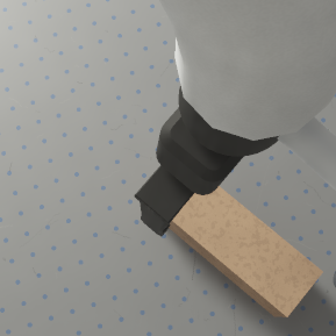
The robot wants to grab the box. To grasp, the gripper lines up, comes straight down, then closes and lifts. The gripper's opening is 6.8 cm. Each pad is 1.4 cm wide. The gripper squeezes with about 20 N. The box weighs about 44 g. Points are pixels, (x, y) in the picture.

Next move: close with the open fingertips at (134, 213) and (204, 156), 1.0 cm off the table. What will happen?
It slips out as the fingers close.
